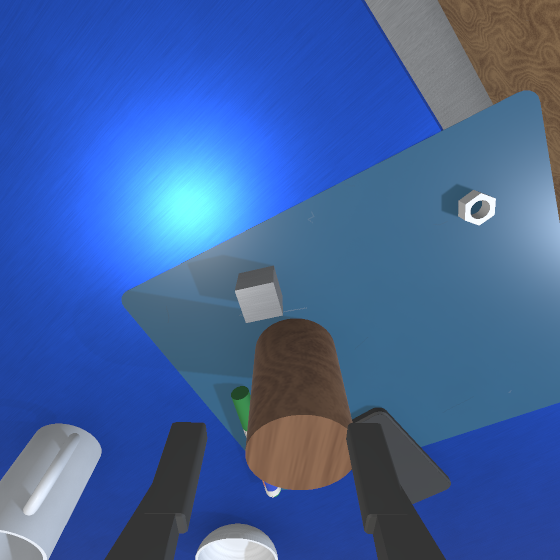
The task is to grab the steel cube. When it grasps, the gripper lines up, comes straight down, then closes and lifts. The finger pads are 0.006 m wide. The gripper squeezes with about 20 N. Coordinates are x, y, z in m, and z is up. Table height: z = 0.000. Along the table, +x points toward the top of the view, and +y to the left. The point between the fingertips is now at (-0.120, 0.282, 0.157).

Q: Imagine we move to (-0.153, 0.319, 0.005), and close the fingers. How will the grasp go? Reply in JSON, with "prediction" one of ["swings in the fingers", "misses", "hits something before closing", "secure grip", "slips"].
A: {"prediction": "hits something before closing"}

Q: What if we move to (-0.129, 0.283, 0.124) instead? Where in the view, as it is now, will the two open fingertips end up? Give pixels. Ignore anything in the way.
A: (222, 380) and (330, 381)

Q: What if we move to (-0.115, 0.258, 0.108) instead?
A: (279, 331) and (382, 332)

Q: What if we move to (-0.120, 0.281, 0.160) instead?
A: (208, 440) and (352, 441)

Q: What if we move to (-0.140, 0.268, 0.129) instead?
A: (257, 408) and (365, 409)
